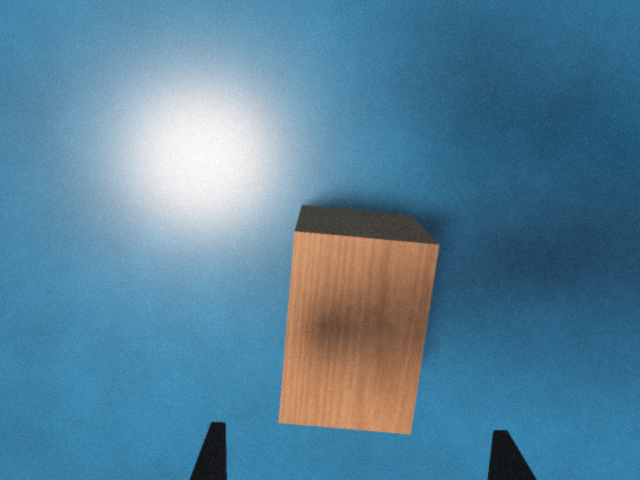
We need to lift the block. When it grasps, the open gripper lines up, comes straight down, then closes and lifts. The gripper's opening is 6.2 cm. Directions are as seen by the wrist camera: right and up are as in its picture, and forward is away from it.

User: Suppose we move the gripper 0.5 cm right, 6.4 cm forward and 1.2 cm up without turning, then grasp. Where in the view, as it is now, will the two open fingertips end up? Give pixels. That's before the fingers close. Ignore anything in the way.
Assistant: [272, 349] and [443, 353]

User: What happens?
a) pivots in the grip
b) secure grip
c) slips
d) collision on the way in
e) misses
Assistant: e

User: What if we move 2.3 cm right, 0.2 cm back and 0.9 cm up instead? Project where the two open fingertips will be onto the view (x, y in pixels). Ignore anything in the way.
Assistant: [322, 424] and [588, 431]

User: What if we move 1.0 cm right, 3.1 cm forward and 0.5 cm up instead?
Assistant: [279, 397] and [486, 402]
